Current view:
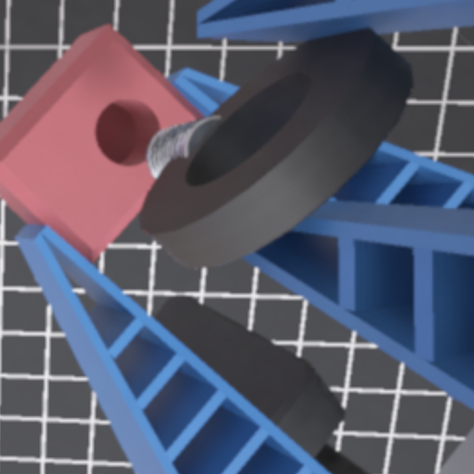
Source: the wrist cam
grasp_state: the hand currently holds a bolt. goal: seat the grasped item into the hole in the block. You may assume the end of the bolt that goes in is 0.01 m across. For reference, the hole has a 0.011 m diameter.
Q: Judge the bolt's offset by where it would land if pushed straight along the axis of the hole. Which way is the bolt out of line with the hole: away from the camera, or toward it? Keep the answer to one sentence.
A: It is out of line away from the camera.

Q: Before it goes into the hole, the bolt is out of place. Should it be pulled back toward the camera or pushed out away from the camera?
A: Pulled back

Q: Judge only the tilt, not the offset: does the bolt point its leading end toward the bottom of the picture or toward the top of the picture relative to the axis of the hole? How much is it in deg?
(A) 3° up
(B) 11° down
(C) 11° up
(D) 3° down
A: D

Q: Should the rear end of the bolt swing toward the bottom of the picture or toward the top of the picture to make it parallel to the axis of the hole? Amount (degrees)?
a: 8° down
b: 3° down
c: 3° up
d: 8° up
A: b

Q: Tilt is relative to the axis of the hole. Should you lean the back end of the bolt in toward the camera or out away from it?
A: away

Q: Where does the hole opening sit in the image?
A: [128, 132]

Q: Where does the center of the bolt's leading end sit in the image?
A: [178, 158]

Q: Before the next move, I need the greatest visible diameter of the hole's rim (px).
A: 68 px

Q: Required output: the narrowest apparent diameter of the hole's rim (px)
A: 65 px

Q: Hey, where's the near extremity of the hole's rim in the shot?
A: [95, 133]

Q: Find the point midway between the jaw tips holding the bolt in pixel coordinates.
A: [244, 120]

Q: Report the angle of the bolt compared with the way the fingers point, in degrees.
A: 25°

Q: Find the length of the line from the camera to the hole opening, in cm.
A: 14.4 cm

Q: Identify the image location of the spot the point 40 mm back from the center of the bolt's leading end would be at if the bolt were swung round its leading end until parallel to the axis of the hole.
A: [357, 157]

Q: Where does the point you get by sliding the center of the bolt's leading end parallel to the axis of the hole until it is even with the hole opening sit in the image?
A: [143, 158]
